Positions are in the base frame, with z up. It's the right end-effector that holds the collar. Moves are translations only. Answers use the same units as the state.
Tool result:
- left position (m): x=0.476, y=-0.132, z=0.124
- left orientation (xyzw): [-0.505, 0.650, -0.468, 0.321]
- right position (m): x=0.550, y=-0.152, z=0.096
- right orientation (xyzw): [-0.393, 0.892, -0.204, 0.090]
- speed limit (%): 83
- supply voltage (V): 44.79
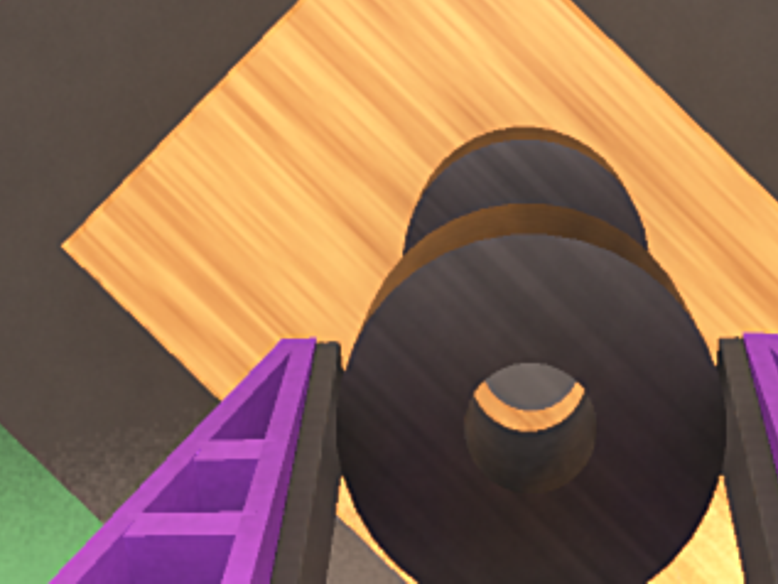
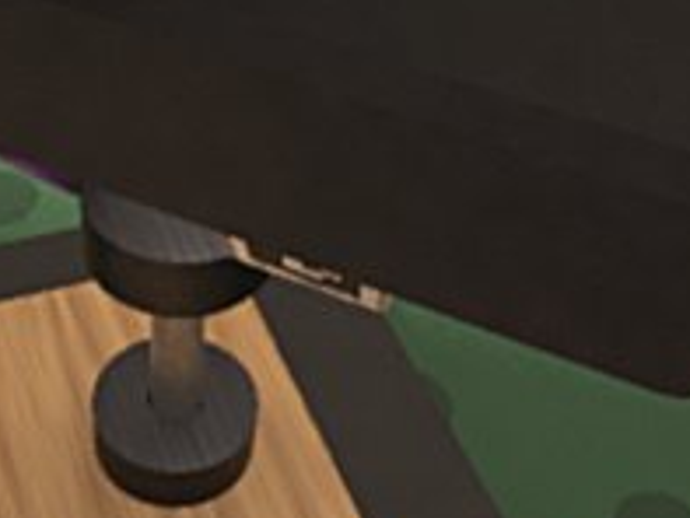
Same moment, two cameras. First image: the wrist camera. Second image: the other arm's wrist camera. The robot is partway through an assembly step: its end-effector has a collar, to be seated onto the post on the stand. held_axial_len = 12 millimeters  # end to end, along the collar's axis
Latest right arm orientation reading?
[-0.393, 0.892, -0.204, 0.090]
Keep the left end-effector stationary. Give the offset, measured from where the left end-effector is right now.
x=0.000, y=0.000, z=0.000
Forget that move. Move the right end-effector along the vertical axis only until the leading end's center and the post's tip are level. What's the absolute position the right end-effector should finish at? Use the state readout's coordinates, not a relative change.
x=0.550, y=-0.152, z=0.092
